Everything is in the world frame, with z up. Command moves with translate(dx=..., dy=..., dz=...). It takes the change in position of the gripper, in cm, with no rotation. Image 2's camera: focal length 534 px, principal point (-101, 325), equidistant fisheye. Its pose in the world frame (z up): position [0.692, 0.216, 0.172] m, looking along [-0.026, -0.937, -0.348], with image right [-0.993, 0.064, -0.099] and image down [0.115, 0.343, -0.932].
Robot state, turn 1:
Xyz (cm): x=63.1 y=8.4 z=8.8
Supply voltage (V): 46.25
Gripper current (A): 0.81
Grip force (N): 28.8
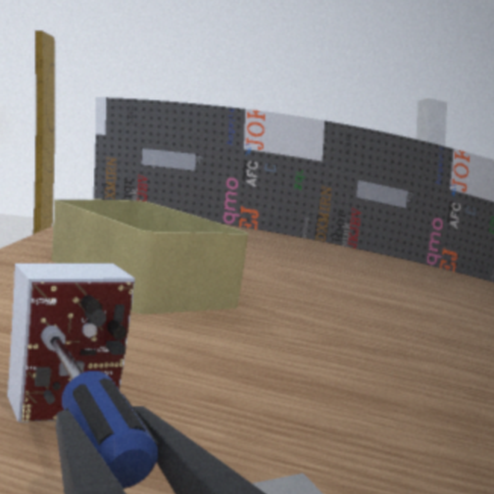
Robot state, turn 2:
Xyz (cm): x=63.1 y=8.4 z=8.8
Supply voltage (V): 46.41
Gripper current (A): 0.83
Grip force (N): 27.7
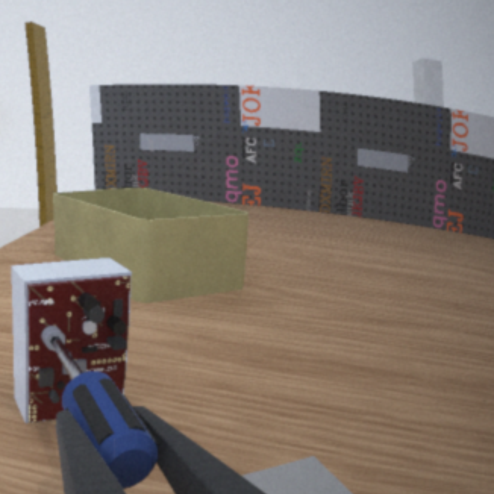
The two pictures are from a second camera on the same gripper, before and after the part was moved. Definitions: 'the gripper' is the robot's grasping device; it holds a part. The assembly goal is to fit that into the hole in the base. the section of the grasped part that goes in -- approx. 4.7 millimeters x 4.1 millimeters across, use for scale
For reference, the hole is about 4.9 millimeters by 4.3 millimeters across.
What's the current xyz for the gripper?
x=63.1 y=8.4 z=8.8
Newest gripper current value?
0.83 A
